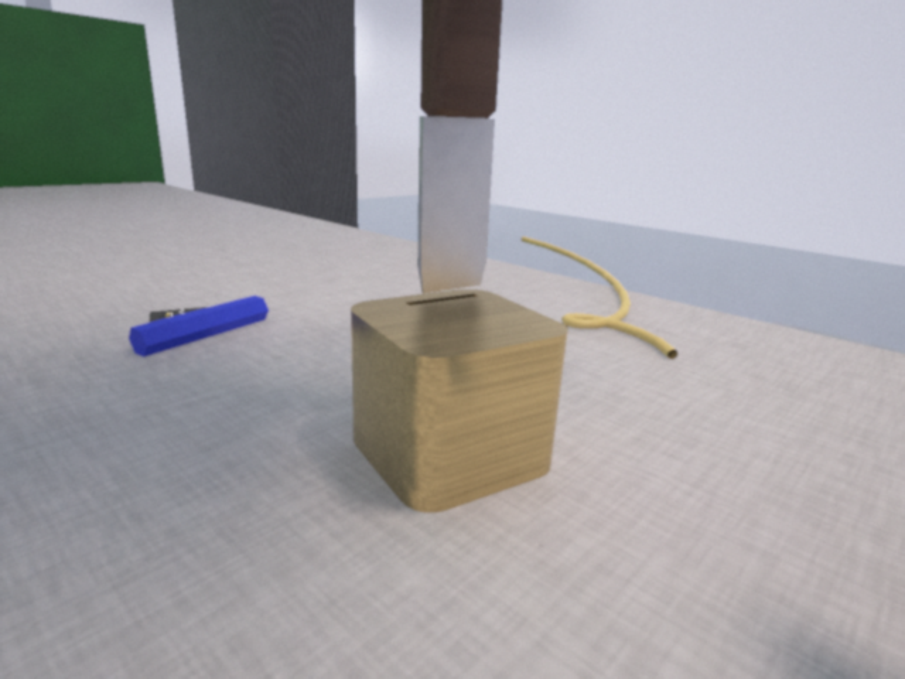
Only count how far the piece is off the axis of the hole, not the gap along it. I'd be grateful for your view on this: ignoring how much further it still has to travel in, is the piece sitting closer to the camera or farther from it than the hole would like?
farther

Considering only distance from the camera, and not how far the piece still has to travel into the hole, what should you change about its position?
Move it closer to the camera

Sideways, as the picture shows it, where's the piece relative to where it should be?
Too far right

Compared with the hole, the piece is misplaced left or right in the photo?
Right
